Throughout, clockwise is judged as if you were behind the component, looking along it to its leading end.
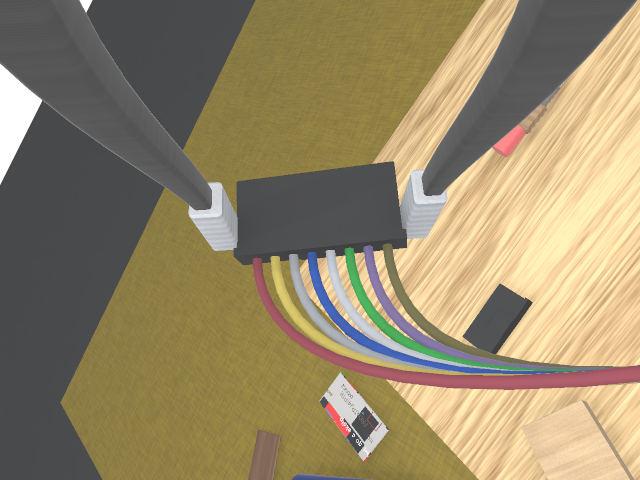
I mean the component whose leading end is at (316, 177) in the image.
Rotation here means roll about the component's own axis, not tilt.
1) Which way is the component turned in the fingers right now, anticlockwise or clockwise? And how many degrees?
Anticlockwise, 7.9 degrees
